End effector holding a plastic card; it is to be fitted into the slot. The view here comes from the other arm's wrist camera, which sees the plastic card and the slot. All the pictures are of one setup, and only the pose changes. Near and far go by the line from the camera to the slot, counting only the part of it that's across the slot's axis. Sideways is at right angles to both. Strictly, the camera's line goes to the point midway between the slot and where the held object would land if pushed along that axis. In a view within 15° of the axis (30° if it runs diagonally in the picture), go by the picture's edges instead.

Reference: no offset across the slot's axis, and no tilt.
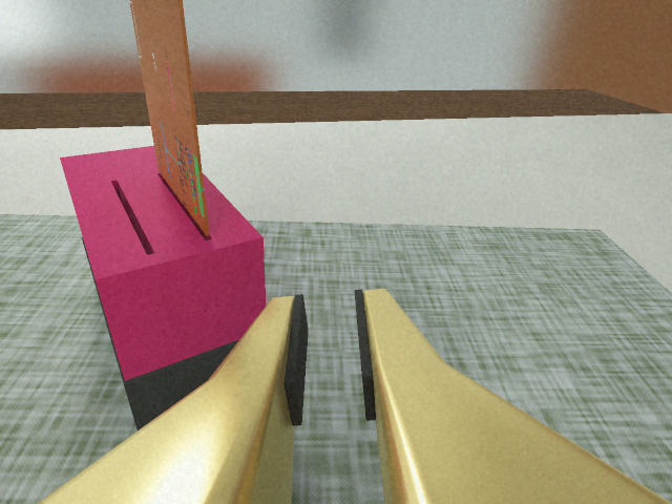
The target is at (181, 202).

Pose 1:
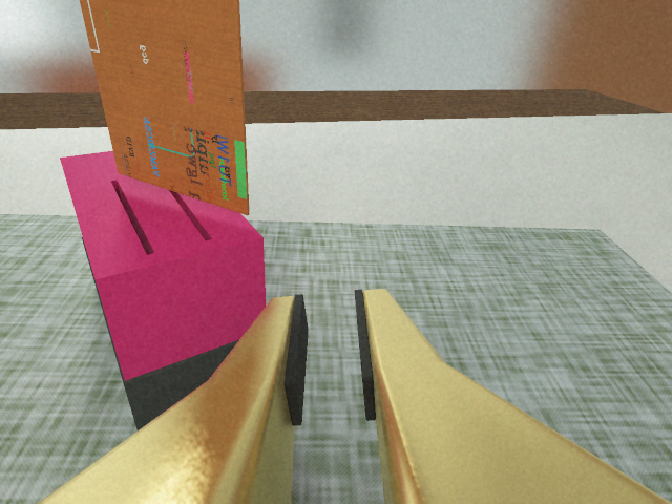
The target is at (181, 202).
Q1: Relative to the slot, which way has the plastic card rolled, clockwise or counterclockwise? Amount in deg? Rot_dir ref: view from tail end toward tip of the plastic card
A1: counterclockwise, 31°

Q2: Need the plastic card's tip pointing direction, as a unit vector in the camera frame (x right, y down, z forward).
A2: [-0.06, 0.83, 0.56]

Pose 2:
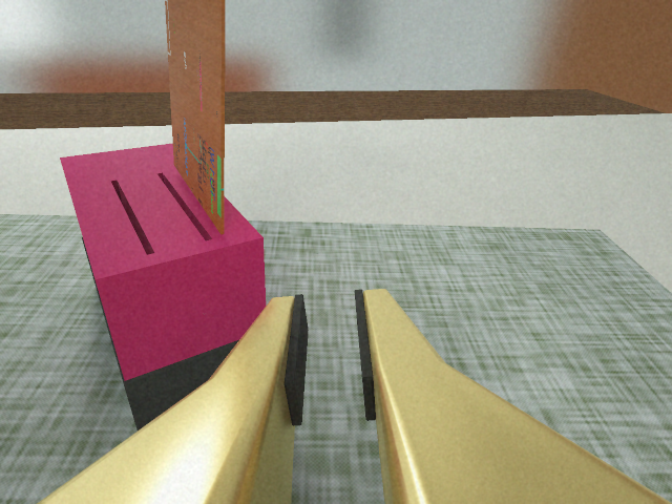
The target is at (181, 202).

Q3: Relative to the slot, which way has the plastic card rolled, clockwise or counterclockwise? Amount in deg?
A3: clockwise, 2°

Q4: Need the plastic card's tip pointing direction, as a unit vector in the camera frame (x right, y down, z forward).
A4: [-0.13, 0.85, 0.52]

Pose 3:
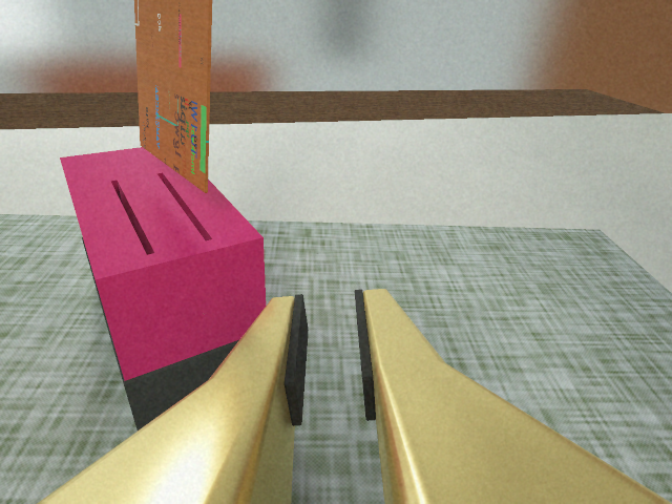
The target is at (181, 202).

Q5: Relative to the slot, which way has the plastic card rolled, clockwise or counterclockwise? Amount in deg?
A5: counterclockwise, 6°

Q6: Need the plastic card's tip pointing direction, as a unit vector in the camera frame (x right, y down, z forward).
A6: [-0.14, 0.90, 0.41]

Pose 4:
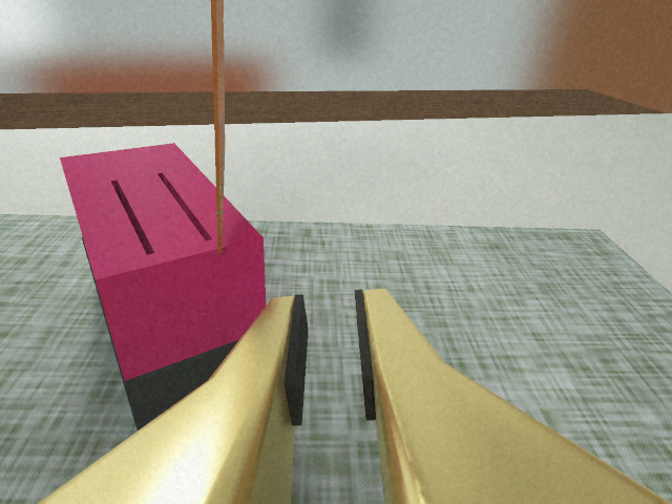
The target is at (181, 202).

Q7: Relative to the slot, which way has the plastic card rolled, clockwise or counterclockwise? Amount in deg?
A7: clockwise, 22°

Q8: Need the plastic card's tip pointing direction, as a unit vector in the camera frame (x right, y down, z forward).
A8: [-0.15, 0.73, 0.67]

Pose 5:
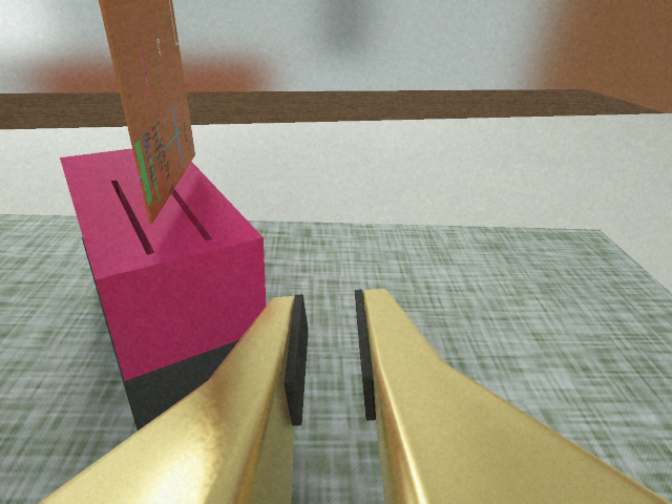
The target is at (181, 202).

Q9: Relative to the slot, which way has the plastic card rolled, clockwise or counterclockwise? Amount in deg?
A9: clockwise, 30°

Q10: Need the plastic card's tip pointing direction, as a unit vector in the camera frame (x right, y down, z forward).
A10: [-0.02, 0.84, 0.54]

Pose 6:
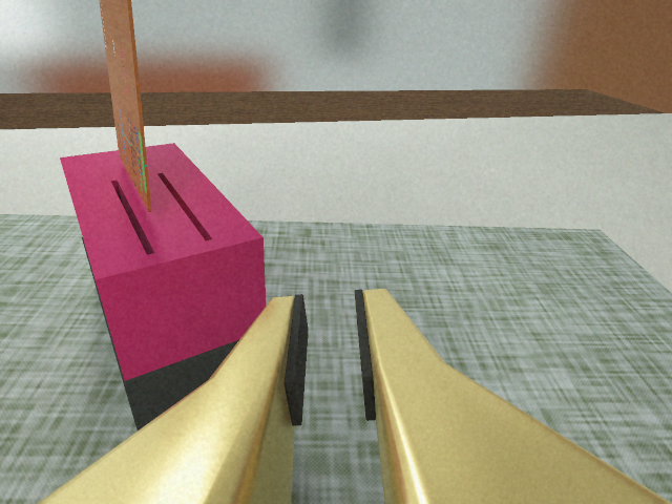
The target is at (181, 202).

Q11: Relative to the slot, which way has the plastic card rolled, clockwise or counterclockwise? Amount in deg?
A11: clockwise, 1°

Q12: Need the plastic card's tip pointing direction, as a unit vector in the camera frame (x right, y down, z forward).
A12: [-0.11, 0.87, 0.48]

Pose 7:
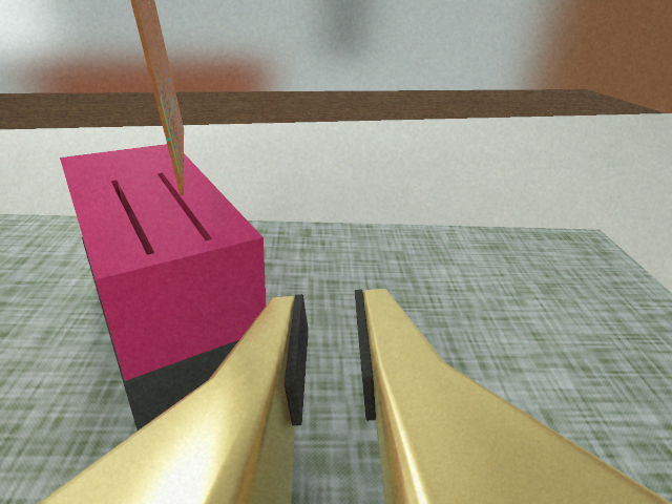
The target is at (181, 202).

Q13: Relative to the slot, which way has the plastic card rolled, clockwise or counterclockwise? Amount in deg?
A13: clockwise, 16°

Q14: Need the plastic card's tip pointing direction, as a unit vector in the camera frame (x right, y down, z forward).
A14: [0.04, 0.83, 0.55]
